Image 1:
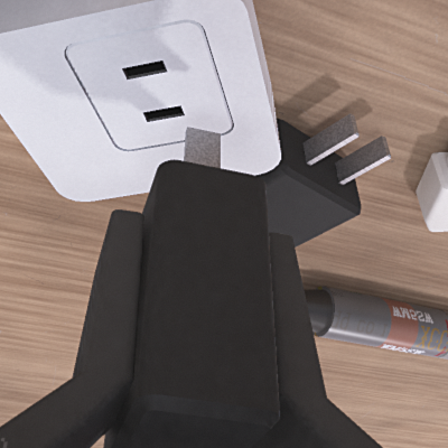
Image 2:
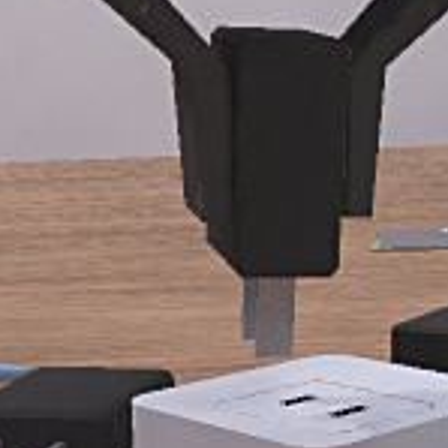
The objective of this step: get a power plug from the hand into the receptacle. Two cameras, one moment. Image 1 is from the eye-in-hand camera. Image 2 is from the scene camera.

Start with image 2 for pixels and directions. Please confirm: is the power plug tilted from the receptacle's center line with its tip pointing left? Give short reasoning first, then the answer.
Tip at (265, 348)
50 mm back along its center line: (276, 53)
If it were straight, that would be at (252, 52)
The difference has a component of 24.6 px right
At about 6.07 px/mm, that's 24.6 / 6.07 = 4.1 mm
Its back end leans asin(4.1 / 50) = 5° that way, so its tip points left
Final answer: yes
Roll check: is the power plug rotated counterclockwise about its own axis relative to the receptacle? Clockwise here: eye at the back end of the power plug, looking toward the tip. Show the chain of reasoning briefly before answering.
Across its tip, its midline runs from (247, 348) to (283, 348)
Matched to the receptacle, that would run from (251, 351) to (279, 346)
So it's rolled about 29° clockwise
Final answer: no
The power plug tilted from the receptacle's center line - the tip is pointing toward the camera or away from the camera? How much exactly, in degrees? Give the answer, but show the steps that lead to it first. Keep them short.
If it were straight, the power plug would be seen about 78° from end-on
It's seen about 76° from end-on
Its back end leans 78 - 76 = 2° toward the camera, so its tip points away from the camera
Final answer: 2° away
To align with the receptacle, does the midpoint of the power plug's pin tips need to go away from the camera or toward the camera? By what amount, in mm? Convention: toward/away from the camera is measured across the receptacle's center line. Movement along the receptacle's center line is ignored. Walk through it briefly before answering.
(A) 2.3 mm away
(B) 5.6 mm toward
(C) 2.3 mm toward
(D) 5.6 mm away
Image 2: tip at (265, 348), receptacle at (323, 405)
Image 1: tip at (194, 153), receptacle at (154, 92)
Let g be the gap along the axis, d the offset away from image 2's camera, and s the offset to the right in image 2
s ≈ -9.6 mm
In image 2 it looks 10.2 mm out along the axis: 0.97 g + 0.24 d = 10.2
In image 1 it looks 11.3 mm out along the axis: 0.73 g + 0.63 d - 0.27 s = 11.3
Solving: g = 9.9 mm, d = 2.3 mm
Final answer: C
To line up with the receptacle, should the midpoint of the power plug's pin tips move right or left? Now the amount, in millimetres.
9.6 mm right
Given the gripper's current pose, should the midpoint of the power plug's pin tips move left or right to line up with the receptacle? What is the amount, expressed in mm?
9.6 mm right
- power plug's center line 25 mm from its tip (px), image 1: (189, 268)
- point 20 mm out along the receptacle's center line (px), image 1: (152, 177)
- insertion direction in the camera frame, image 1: [-0.02, -0.76, 0.65]
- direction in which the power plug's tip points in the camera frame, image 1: [0.04, -0.71, 0.71]
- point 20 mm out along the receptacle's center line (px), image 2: (319, 291)
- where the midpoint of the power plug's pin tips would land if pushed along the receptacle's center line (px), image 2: (268, 404)
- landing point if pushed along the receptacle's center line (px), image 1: (193, 114)
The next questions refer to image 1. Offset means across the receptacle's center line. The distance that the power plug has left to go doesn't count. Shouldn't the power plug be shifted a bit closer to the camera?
Yes
